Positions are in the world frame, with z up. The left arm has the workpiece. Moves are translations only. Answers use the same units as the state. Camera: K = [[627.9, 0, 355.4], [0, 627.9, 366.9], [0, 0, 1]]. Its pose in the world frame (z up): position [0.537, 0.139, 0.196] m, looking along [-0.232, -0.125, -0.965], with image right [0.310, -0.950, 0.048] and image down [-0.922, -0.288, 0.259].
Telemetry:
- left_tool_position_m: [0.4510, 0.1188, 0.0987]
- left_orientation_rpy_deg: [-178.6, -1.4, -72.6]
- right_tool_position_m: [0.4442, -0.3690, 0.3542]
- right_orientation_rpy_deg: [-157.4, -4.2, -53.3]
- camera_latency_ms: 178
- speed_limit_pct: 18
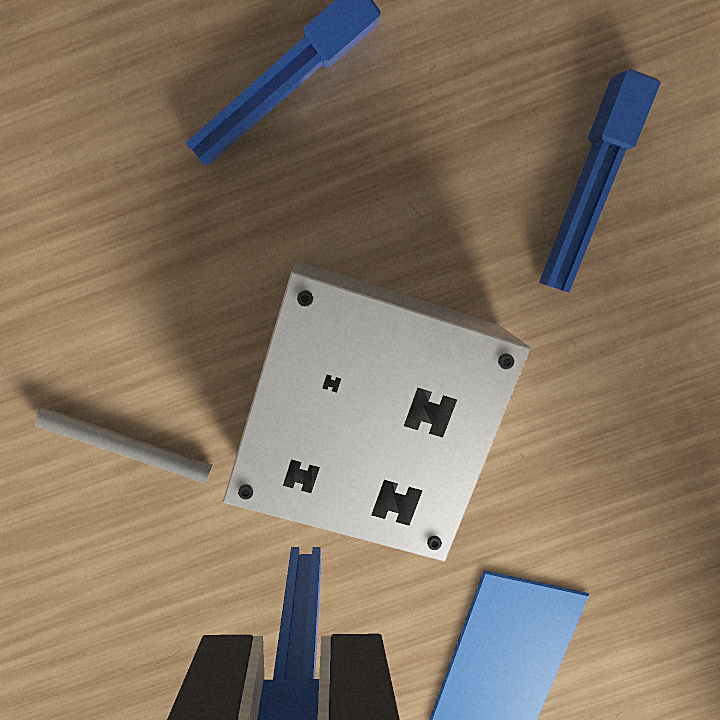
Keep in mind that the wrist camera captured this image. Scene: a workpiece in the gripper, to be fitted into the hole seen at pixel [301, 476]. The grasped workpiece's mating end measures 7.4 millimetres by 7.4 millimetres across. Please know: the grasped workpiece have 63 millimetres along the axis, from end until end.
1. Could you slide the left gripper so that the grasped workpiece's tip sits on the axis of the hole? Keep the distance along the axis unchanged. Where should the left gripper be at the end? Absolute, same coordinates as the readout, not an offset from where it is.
[0.4616, 0.1241, 0.0987]

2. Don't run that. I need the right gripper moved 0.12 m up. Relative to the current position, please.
[0.0000, 0.0000, 0.1200]
